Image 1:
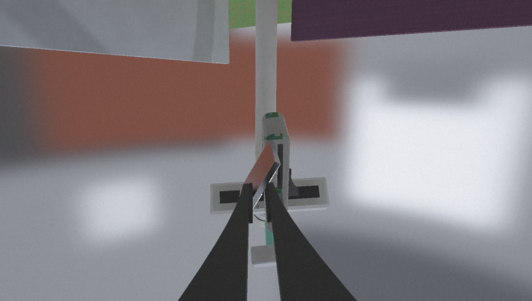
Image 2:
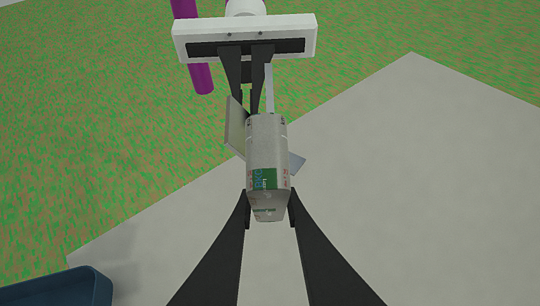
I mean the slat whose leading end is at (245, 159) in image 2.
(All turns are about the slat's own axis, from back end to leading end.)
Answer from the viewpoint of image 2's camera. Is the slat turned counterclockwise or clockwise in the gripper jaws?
counterclockwise
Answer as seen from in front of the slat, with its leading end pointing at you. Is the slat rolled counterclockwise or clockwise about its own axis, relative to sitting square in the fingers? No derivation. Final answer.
counterclockwise
